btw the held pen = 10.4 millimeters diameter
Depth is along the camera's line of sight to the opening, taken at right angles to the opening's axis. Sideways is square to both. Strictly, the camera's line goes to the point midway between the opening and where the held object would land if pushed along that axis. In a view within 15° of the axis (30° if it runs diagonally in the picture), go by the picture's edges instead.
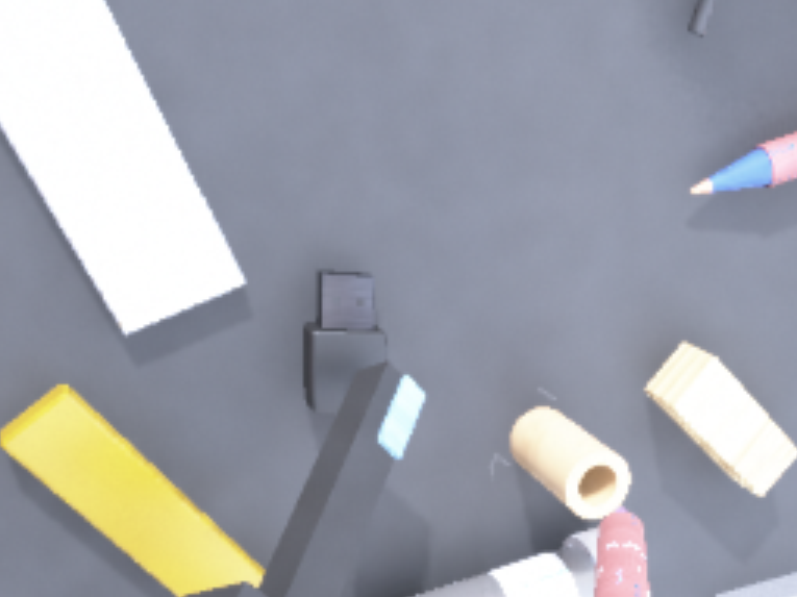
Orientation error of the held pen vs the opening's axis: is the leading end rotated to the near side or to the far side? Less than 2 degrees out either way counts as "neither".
Far side
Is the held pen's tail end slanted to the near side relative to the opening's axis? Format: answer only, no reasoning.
Yes
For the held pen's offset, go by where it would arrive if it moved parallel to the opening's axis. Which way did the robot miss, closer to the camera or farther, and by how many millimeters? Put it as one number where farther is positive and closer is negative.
+5.7 mm
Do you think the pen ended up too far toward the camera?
No
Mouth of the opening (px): x=598, y=485
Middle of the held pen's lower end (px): x=620, y=508
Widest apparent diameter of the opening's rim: 44 px
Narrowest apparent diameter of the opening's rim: 36 px
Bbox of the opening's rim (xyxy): [578, 464, 617, 505]
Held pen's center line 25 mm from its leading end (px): x=620, y=537
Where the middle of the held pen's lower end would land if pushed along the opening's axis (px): x=610, y=500
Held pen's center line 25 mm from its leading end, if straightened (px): x=671, y=549
